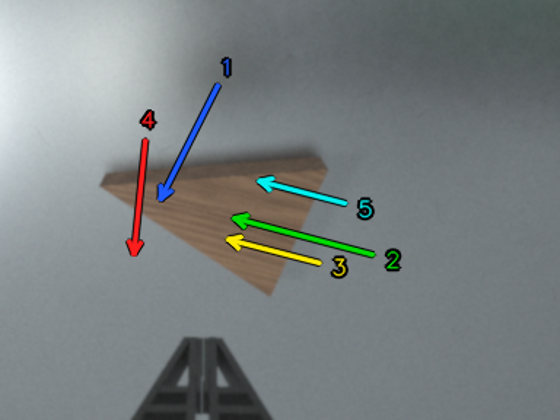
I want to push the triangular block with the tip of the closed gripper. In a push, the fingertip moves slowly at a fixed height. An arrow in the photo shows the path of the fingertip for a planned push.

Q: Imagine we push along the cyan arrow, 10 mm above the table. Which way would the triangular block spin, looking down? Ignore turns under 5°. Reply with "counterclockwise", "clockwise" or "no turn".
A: counterclockwise

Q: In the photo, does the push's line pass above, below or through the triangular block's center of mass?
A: Above it

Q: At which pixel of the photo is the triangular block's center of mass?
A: (232, 213)

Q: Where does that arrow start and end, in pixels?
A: From (345, 203) to (259, 181)
